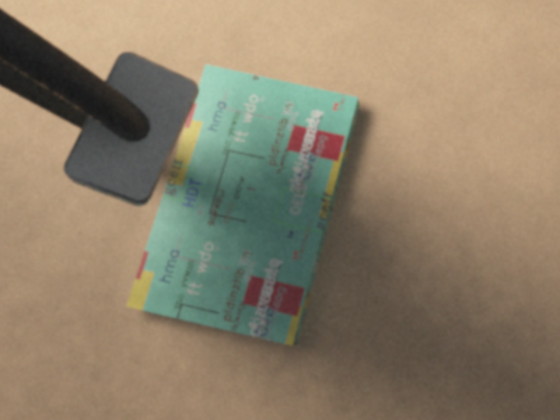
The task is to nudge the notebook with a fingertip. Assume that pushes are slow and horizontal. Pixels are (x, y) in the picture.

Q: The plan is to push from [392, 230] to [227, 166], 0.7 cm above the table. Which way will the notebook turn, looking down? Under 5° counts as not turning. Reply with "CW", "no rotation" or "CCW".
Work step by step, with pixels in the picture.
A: In the picture, it goes mostly left.
The center of mass is at [249, 199].
The push's line passes above the center of mass.
Pushing left, above the center of mass, turns it counterclockwise.
Answer: CCW
